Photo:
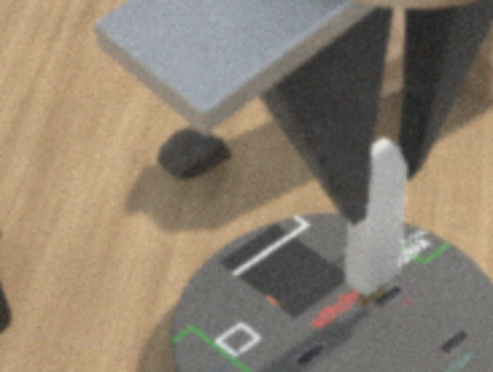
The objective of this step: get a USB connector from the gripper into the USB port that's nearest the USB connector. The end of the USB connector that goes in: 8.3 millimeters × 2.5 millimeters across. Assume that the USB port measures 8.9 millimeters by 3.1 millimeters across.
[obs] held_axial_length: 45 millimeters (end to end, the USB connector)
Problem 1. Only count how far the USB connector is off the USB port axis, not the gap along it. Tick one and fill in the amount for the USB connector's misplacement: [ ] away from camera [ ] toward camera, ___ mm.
Toward camera, 4.3 mm

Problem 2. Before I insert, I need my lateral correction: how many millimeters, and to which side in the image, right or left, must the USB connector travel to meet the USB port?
4.1 mm, right
